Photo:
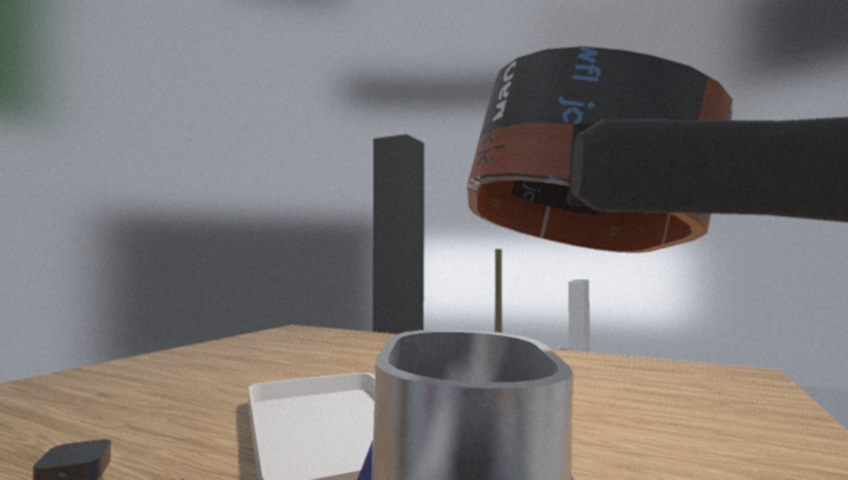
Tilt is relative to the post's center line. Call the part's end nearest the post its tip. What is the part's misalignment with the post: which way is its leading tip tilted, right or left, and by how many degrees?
Left, 12 degrees
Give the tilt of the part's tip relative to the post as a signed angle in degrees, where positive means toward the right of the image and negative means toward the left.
-12°
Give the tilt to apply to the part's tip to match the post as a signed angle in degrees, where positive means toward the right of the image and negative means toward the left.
+12°
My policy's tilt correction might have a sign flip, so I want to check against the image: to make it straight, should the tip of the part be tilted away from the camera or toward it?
The tip should be tilted away from the camera.
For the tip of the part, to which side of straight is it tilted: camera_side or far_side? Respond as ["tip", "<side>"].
["tip", "camera_side"]
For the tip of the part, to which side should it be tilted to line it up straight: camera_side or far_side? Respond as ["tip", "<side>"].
["tip", "far_side"]
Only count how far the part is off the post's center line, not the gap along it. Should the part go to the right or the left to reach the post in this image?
The left
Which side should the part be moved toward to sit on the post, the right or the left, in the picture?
left
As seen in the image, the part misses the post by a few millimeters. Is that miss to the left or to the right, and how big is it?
To the right, 15.0 mm
